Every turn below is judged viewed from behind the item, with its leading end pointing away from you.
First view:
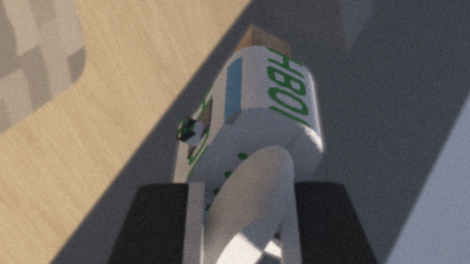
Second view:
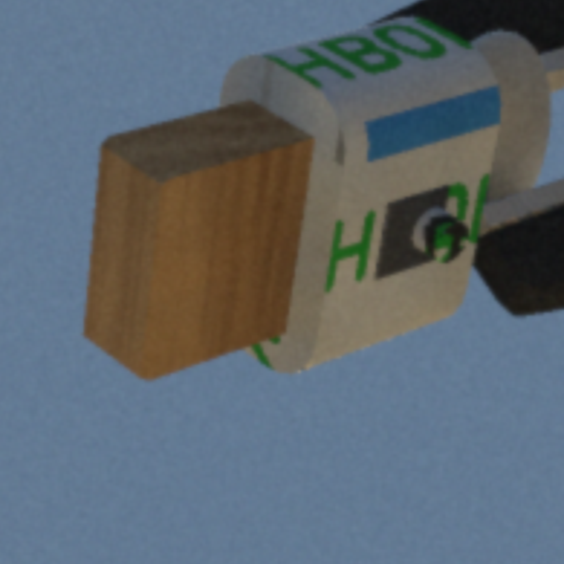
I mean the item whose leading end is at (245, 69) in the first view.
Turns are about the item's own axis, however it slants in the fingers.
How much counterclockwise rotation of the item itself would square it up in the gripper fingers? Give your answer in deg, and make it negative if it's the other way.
29
